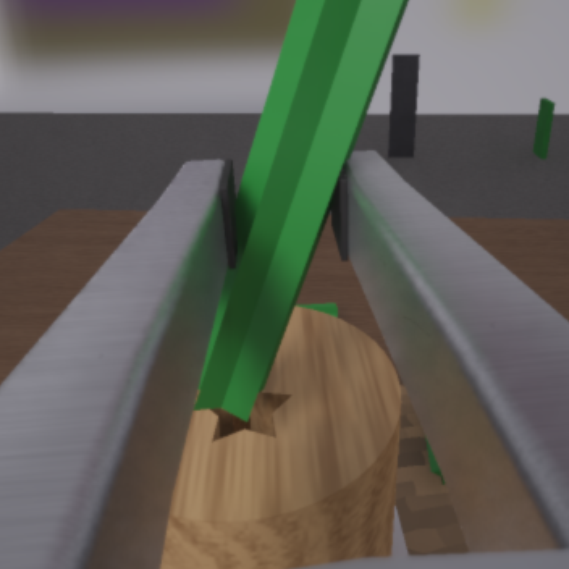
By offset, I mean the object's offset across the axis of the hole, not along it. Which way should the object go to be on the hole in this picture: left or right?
right
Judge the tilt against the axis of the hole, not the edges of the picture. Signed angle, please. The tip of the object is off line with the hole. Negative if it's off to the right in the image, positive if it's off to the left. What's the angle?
19.1°
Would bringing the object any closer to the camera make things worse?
Yes
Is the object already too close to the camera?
Yes
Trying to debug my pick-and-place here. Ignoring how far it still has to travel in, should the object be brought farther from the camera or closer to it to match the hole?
Farther
